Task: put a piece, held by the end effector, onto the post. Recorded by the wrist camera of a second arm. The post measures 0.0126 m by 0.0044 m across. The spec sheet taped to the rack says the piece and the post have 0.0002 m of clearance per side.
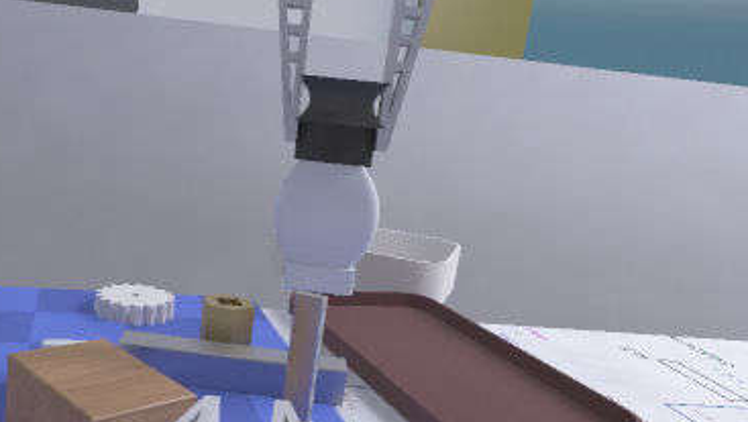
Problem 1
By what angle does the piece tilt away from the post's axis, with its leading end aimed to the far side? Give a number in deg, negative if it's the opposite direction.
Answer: -2.0
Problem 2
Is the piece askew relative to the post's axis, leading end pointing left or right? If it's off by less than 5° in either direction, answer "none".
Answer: none
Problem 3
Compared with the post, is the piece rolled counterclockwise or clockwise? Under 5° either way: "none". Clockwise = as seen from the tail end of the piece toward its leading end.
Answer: counterclockwise
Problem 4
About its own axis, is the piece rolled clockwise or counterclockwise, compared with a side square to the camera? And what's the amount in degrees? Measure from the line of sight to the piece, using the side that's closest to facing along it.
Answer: 3.1° counterclockwise
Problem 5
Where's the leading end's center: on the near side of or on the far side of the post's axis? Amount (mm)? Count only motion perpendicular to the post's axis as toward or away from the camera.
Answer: Hard to tell from this view: somewhere between 45.0 mm to the near side and 32.0 mm to the near side. I'd look again from closer, or from another side.
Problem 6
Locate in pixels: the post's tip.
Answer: (312, 294)
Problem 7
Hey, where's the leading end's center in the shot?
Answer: (316, 287)
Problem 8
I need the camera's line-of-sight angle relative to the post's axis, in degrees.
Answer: 74.7
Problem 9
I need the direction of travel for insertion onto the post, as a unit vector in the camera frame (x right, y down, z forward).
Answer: [-0.11, 0.96, 0.25]
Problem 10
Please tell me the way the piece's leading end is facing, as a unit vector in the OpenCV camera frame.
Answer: [-0.10, 0.97, 0.21]
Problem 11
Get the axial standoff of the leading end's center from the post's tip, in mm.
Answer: 12.6
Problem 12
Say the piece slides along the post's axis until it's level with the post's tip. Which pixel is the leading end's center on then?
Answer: (311, 322)
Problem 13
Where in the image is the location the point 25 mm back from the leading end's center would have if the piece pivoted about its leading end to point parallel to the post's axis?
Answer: (326, 213)
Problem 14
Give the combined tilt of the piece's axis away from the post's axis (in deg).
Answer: 2.0
